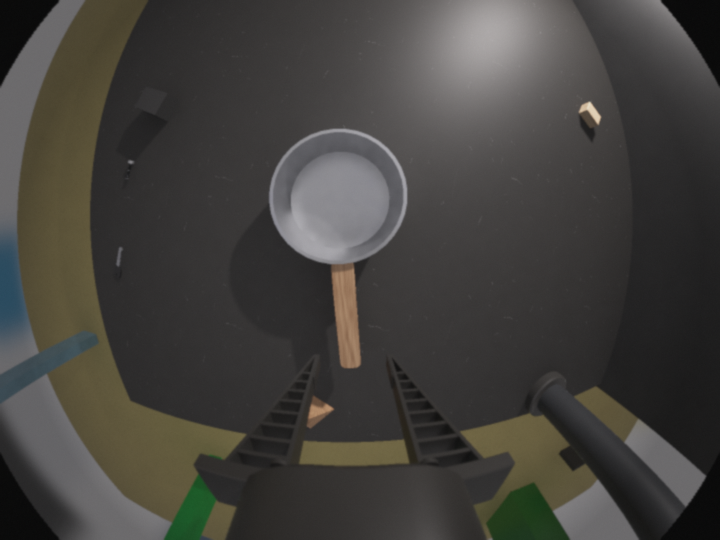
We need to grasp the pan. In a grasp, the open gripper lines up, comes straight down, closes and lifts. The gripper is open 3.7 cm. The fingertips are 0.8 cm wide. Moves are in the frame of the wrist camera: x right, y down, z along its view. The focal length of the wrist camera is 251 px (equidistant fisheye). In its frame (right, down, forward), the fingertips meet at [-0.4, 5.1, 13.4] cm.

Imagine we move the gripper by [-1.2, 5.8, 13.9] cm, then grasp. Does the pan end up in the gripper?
No.

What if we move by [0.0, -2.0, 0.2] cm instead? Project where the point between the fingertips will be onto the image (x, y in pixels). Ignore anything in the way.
[353, 326]

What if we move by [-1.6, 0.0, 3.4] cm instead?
[331, 343]

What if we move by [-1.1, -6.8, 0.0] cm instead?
[333, 238]

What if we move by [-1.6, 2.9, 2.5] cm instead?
[330, 386]
